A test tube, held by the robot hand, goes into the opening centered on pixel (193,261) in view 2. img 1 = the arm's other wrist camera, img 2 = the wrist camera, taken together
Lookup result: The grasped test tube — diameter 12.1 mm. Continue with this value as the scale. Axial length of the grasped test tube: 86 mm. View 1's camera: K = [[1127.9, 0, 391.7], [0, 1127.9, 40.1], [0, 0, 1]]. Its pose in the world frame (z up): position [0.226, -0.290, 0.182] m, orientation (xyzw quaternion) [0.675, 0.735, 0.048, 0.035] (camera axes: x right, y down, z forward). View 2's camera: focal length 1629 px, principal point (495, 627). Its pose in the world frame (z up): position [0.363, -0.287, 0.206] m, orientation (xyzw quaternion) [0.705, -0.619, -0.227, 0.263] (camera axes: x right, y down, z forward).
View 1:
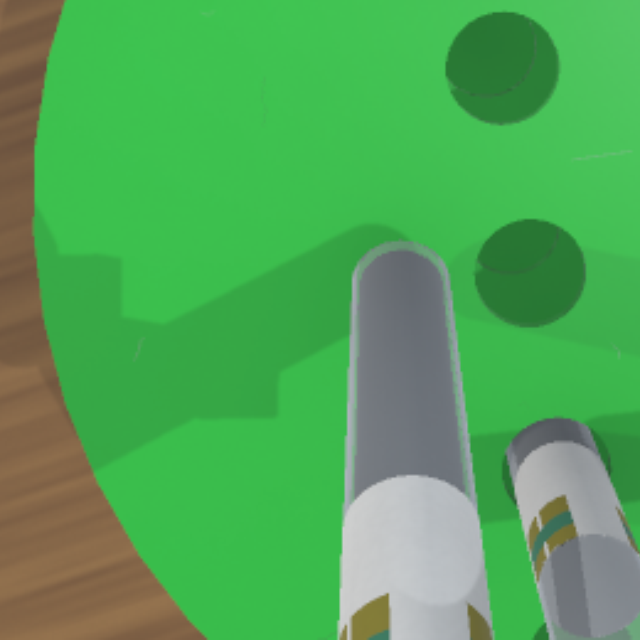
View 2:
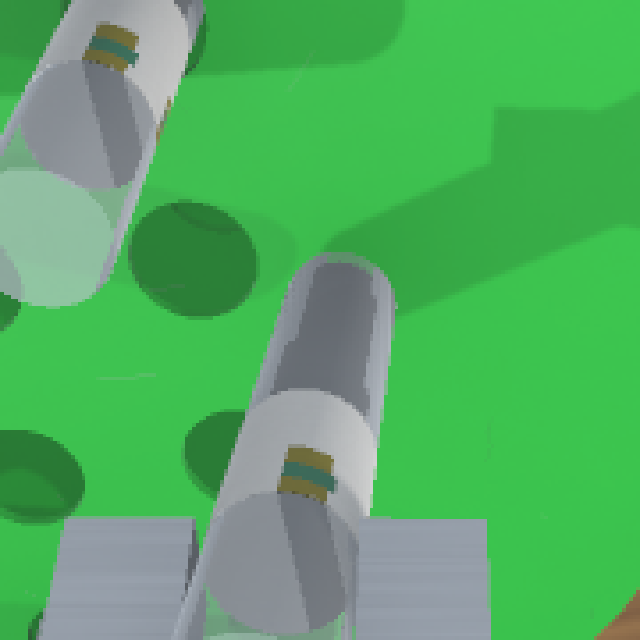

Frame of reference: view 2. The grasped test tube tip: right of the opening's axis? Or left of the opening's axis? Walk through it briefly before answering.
Tip at (341, 303), opening at (193, 261)
Gap along the axis ≈ 5.9 mm
Pushed straight in, it lands at (344, 277)
Its miss has a component of 151.3 px right
Scale that way ≈ 9.01 px/mm
Offset = 151.3 / 9.01 = 16.8 mm
Final answer: Right

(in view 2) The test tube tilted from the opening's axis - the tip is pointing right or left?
Right

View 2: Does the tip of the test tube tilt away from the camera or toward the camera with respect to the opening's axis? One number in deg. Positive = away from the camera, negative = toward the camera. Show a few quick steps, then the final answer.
Tip at (341, 303)
50 mm back along its center line: (299, 487)
If it were straight, that would be at (303, 590)
The difference has a component of 91.8 px toward the camera
At about 9.23 px/mm, that's 91.8 / 9.23 = 9.9 mm
Its back end leans asin(9.9 / 50) = 11° that way, so its tip points away from the camera
Final answer: 11
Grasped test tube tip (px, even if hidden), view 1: (400, 280)
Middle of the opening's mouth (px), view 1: (530, 273)
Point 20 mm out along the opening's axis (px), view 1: (554, 331)
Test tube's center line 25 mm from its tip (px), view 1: (406, 405)
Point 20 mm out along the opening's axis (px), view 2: (167, 354)
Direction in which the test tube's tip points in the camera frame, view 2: [-0.01, -0.48, 0.88]
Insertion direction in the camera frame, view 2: [-0.01, -0.65, 0.76]
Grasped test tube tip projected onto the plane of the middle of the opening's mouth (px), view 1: (399, 265)
